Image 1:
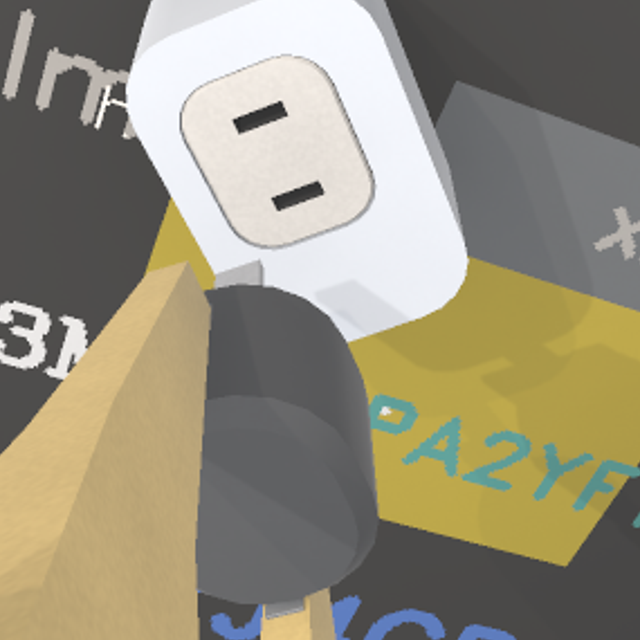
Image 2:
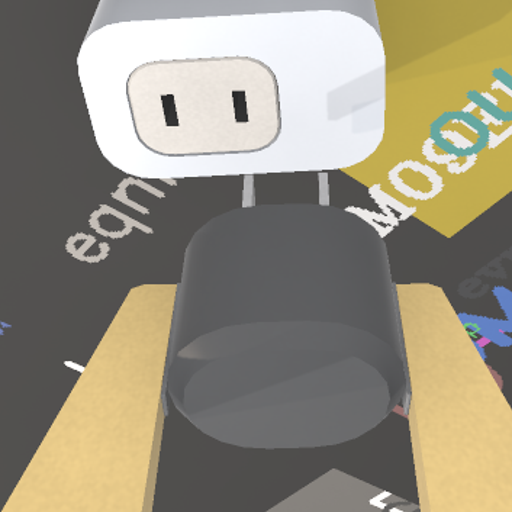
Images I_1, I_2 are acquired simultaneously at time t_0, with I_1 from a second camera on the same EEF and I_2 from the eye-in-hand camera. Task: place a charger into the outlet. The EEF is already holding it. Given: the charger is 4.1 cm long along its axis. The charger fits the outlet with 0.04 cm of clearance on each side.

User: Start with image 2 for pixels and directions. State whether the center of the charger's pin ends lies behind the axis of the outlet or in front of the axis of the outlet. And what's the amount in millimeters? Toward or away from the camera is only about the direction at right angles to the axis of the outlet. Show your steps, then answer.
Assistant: Image 2: leading end at [286, 185], outlet at [205, 108]
Image 1: leading end at [258, 306], outlet at [279, 157]
Let g be the gap along the axis, d the offset away from image 2's camera, and s the offset to the right in image 2
s ≈ 15.3 mm
In image 2 it looks 11.3 mm out along the axis: 0.61 g + 0.79 d - 0.07 s = 11.3
In image 1 it looks -2.2 mm across the axis (right is positive): -0.96 d + 0.29 s = -2.2
Solving: g = 11.3 mm, d = 6.9 mm
=> 6.9 mm behind
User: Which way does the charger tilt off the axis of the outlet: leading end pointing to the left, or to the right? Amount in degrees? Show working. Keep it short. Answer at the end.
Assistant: Leading end at [286, 185]
30 mm back along its center line: [286, 329]
If it were straight, that would be at [286, 331]
The difference has a component of 0.0 px to the left
At about 7.05 px/mm, that's 0.0 / 7.05 = 0.0 mm
Its tail end leans asin(0.0 / 30) = 0° that way
=> 0 degrees
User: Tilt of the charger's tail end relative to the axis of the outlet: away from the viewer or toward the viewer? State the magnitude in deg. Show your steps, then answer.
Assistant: Leading end at [286, 185]
30 mm back along its center line: [286, 329]
If it were straight, that would be at [286, 331]
The difference has a component of 1.9 px toward the viewer
At about 4.53 px/mm, that's 1.9 / 4.53 = 0.4 mm
Its tail end leans asin(0.4 / 30) = 1° that way, so its leading end points away from the viewer
=> 1 degree toward
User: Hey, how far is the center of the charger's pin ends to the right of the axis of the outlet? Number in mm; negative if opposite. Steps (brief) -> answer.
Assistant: Leading end at [286, 185], outlet at [205, 108]
Gap along the axis ≈ 11.5 mm
Pushed straight in, it lands at [286, 143]
Its miss has a component of 83.7 px to the right
Scale that way ≈ 5.48 px/mm
Offset = 83.7 / 5.48 = 15.3 mm
=> 15.3
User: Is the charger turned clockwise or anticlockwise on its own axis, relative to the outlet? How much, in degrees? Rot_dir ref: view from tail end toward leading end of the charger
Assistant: 2 degrees clockwise
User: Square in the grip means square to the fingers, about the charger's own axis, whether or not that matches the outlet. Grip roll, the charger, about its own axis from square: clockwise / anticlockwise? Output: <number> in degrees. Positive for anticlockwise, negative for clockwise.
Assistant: 2
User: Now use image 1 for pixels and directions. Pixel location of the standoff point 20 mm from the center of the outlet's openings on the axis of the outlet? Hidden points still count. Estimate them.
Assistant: [276, 234]
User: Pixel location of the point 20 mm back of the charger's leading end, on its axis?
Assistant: [255, 398]
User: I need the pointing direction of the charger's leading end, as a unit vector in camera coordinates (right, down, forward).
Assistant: [-0.05, -0.60, 0.80]
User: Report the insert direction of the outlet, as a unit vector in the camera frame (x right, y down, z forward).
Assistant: [-0.04, -0.60, 0.80]
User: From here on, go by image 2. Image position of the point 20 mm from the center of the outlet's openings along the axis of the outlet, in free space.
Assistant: [194, 184]
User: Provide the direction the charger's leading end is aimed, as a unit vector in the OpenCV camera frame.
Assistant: [-0.01, -0.55, 0.83]
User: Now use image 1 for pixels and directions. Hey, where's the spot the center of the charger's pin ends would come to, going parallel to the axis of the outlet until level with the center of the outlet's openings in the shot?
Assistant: [260, 261]
